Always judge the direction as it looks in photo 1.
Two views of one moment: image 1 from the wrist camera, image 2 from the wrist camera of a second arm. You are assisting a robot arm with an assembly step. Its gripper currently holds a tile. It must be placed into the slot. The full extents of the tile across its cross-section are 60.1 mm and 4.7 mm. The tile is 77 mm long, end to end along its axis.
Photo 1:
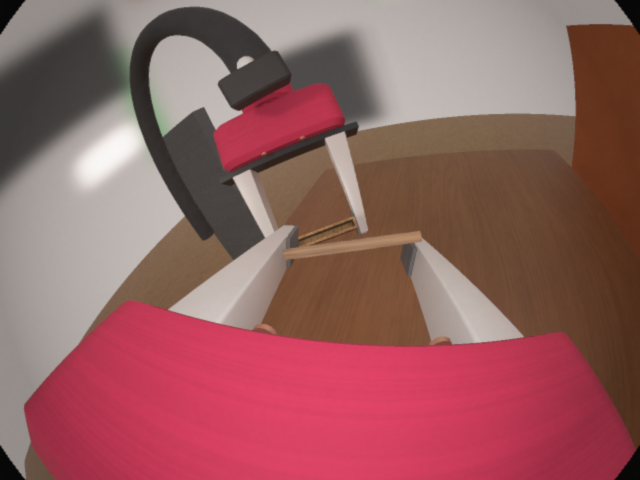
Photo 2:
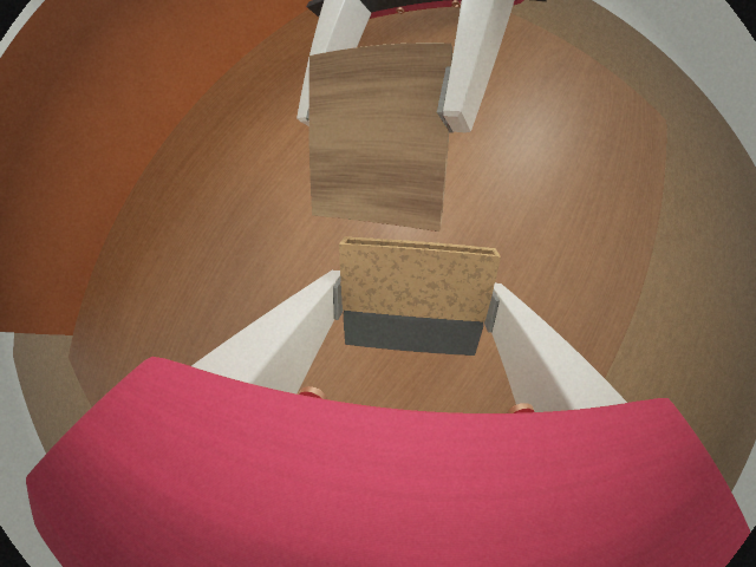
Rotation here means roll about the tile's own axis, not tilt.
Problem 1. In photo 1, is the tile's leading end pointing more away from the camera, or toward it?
away
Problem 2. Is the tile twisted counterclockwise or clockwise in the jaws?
counterclockwise
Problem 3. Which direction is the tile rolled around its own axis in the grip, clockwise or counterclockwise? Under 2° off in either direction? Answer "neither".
counterclockwise
